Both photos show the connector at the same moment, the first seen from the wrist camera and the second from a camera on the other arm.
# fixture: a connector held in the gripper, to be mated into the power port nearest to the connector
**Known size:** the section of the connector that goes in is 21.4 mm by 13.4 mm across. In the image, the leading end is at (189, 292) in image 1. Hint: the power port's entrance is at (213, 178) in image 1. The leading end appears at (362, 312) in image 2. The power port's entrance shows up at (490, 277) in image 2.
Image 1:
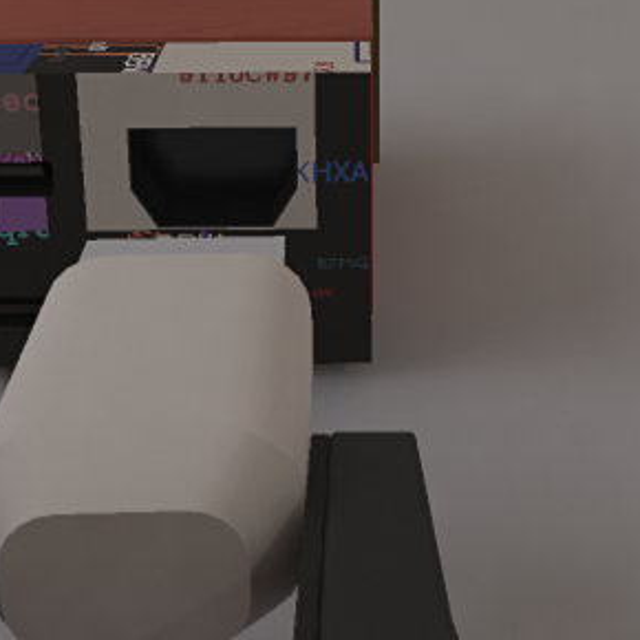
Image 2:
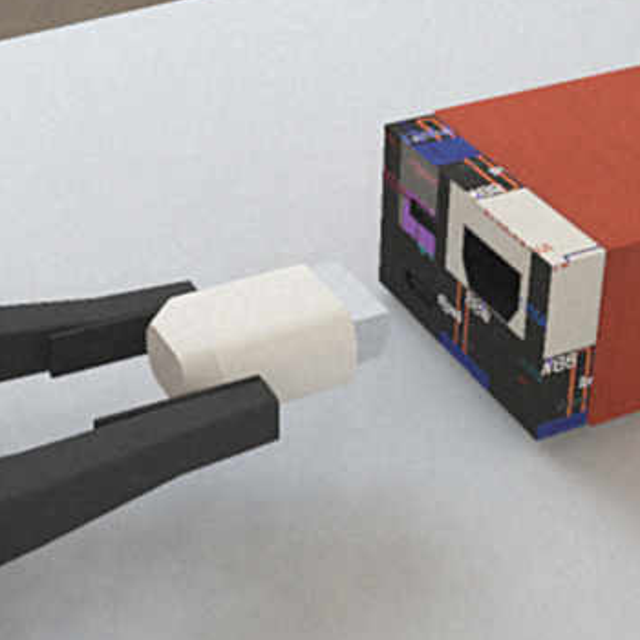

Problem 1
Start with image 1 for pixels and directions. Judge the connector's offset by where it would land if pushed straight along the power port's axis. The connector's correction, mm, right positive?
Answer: -0.7 mm
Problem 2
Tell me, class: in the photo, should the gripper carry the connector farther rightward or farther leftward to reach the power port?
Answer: It should carry it farther leftward.
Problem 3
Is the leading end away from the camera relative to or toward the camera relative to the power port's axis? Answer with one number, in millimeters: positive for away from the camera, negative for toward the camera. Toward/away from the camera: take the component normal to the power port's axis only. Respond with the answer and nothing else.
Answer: -0.8
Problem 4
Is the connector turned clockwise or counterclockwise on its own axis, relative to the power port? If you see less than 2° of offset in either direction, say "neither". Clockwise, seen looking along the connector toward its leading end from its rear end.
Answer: neither
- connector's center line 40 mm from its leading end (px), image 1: (134, 542)
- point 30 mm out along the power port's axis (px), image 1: (184, 288)
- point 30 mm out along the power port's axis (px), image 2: (368, 310)
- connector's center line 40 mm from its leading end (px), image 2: (187, 361)
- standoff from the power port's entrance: 32.0 mm
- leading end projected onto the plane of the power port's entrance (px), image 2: (492, 276)
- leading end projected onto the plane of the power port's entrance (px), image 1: (219, 174)
